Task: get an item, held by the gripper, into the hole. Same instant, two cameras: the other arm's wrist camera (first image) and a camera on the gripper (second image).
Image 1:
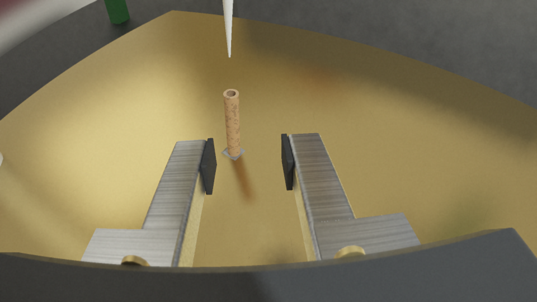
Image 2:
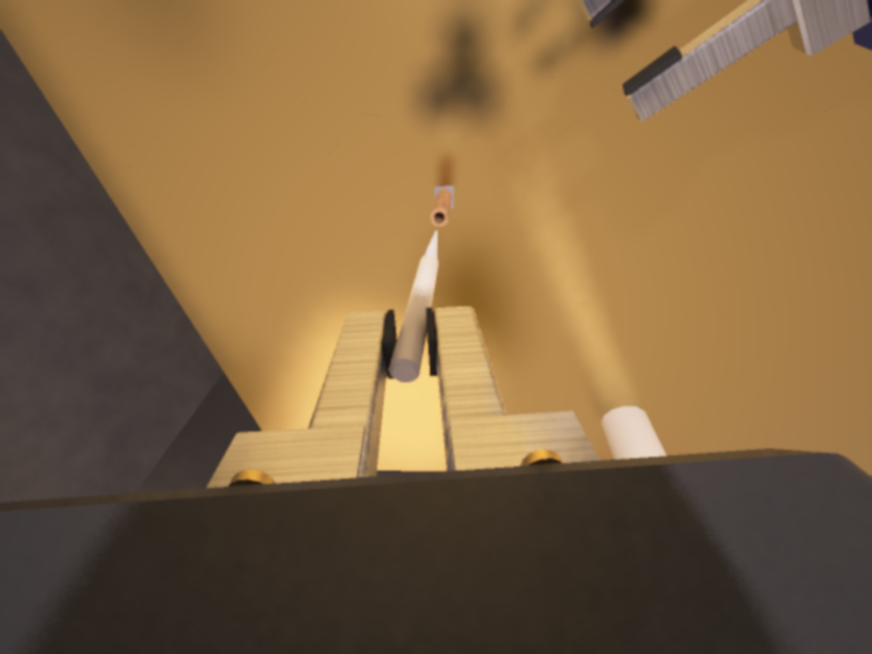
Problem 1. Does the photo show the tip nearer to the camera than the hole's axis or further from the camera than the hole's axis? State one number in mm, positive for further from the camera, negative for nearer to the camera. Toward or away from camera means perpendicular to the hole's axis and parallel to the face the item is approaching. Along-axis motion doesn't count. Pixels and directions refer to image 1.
-0.2

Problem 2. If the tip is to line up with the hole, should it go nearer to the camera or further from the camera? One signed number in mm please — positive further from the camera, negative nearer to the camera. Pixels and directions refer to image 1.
0.2

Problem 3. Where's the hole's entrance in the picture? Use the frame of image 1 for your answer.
x=231, y=93

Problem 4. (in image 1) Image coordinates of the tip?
x=229, y=56

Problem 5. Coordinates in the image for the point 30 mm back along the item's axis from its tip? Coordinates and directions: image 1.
x=228, y=14

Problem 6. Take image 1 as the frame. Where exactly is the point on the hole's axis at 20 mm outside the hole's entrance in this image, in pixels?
x=230, y=70

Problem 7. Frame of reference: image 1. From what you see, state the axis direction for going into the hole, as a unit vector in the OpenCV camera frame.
[-0.05, 0.64, 0.77]

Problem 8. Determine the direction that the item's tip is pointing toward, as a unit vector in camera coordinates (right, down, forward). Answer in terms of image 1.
[-0.05, 0.64, 0.77]

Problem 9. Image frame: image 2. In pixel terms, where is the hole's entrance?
x=439, y=217

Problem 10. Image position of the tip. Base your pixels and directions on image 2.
x=436, y=232

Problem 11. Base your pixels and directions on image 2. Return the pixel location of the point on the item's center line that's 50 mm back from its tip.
x=428, y=267

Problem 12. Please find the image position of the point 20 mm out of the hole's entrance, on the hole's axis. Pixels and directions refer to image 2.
x=437, y=226

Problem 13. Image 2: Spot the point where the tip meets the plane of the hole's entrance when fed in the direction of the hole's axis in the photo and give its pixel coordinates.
x=439, y=217

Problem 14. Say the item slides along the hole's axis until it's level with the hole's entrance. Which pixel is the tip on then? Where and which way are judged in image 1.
x=231, y=93
